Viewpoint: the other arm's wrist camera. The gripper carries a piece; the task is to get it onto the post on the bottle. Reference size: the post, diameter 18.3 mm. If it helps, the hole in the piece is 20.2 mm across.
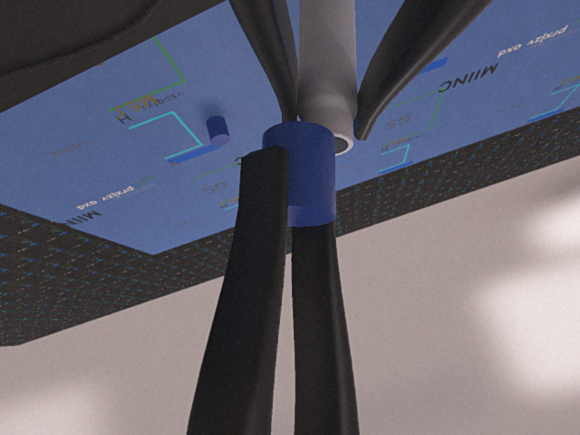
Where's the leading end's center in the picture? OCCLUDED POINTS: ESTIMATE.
[298, 139]
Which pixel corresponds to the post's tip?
[327, 146]
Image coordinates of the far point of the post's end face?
[326, 156]
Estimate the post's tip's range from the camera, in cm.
13.6 cm
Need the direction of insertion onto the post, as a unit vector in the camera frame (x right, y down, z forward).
[0.02, -0.96, 0.27]
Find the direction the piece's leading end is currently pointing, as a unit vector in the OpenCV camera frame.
[0.02, -0.96, 0.27]
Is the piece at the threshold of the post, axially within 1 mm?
Yes
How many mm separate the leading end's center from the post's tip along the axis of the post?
0.1 mm
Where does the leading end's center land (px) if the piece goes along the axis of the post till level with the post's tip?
[298, 139]
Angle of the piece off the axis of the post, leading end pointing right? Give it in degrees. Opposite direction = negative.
0
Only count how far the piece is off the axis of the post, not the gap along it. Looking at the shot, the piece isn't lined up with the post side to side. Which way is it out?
Left
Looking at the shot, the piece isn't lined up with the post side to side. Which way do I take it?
Right
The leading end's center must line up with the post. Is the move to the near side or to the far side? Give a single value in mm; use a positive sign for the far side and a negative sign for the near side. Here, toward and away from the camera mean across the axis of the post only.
5.4
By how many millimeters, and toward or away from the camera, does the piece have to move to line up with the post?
5.4 mm away from the camera.
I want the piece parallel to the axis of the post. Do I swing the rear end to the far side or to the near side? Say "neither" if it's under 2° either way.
neither
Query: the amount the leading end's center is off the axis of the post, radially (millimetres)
11.5 mm
